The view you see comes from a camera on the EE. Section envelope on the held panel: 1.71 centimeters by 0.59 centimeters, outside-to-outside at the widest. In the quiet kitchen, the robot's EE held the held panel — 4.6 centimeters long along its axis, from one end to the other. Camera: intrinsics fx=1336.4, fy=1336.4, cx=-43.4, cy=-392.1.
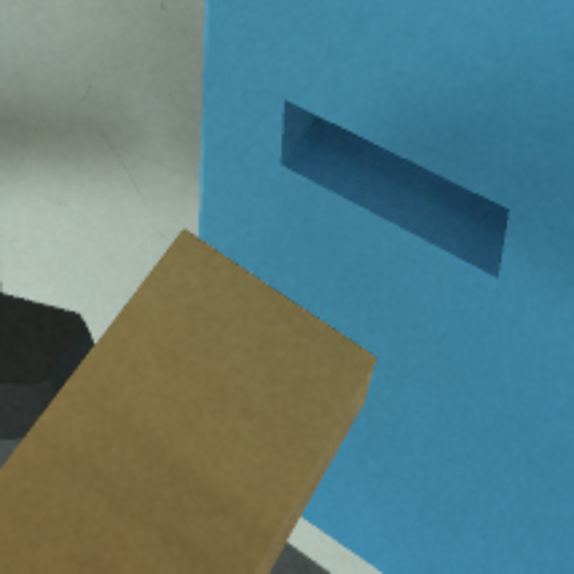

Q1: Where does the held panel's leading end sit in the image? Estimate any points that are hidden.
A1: [272, 310]

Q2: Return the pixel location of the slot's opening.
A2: [387, 185]

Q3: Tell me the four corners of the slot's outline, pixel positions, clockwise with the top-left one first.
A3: [284, 99], [509, 209], [498, 278], [280, 164]

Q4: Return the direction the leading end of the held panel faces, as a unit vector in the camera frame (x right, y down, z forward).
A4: [0.64, -0.39, 0.66]

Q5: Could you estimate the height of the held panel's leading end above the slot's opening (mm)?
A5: 9.5 mm

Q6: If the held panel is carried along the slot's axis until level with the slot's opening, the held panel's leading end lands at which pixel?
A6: [326, 231]

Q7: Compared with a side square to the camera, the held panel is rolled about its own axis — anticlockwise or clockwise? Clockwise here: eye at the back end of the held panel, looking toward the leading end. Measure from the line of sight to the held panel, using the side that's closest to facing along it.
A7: anticlockwise

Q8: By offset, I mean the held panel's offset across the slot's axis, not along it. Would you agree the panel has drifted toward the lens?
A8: No

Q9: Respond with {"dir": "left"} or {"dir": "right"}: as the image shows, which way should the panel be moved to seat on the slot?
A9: {"dir": "right"}

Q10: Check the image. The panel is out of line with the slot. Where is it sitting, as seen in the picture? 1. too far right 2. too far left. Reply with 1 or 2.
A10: 2

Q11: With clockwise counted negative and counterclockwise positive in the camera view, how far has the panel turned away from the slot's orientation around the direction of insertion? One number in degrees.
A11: -6°

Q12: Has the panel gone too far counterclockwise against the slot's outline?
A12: No

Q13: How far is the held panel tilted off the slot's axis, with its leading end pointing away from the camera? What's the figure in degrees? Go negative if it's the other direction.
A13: -2

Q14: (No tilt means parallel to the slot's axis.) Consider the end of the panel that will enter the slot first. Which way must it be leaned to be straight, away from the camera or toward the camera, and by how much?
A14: Away from the camera, 2°
